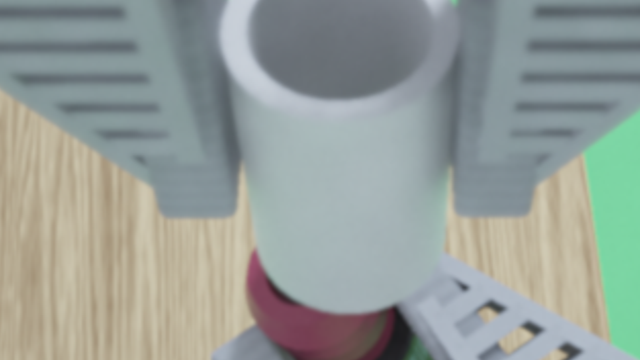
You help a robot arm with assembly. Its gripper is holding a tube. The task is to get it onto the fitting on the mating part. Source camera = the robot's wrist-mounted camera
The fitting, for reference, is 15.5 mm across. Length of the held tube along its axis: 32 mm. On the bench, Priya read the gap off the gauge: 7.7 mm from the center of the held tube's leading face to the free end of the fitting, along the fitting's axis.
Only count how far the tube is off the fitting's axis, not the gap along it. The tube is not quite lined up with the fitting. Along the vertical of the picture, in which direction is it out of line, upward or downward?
Upward

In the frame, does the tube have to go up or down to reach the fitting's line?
It has to go down in the frame.

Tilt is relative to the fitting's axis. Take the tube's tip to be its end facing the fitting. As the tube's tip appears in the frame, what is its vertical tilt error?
Tip tilted down

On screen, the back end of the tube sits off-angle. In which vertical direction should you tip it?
Down

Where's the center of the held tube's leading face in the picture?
(350,230)

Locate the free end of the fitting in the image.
(299,272)

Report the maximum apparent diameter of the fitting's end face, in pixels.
108 px

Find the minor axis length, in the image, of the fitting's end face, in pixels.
103 px

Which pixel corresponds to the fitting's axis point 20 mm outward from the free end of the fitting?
(263,227)

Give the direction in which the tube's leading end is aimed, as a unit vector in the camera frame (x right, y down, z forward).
[0.00, 0.57, 0.82]

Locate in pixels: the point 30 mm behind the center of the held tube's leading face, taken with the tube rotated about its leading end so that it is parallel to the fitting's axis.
(302,140)

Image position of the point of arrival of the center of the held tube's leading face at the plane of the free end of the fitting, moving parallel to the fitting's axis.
(359,247)
